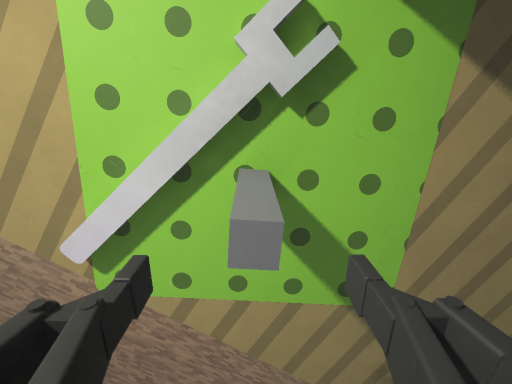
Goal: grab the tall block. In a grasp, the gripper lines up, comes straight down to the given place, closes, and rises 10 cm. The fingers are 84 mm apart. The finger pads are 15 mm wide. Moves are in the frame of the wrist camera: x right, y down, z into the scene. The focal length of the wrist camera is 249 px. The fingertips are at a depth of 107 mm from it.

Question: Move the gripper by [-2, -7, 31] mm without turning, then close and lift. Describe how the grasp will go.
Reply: It's held firmly, and lifts cleanly.

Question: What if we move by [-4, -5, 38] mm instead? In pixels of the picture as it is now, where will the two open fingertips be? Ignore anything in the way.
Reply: [171, 244] and [315, 243]

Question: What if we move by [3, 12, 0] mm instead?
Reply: [159, 302] and [353, 300]

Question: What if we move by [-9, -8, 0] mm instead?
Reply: [129, 255] and [324, 254]

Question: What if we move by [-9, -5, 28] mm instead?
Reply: [155, 247] and [310, 247]

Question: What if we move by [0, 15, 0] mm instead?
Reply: [151, 307] and [346, 306]

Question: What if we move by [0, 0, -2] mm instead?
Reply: [149, 274] and [347, 273]

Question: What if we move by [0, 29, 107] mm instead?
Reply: [203, 266] and [301, 266]

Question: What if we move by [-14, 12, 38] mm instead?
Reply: [155, 272] and [299, 271]
